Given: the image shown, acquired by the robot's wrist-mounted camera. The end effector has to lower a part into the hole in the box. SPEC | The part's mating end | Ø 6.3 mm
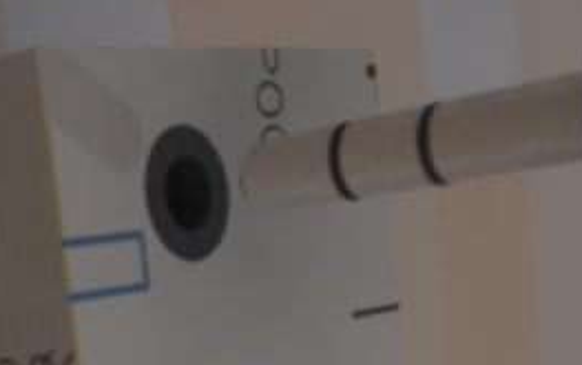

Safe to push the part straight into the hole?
Yes. It's lined up and straight, so guide it straight in.
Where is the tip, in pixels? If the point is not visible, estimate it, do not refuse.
(254, 179)
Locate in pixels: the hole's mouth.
(187, 193)
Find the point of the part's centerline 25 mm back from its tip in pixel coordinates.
(548, 123)
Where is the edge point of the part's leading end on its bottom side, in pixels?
(258, 205)
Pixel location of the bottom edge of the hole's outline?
(193, 230)
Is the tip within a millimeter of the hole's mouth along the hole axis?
No
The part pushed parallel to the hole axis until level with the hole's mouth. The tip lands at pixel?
(186, 193)
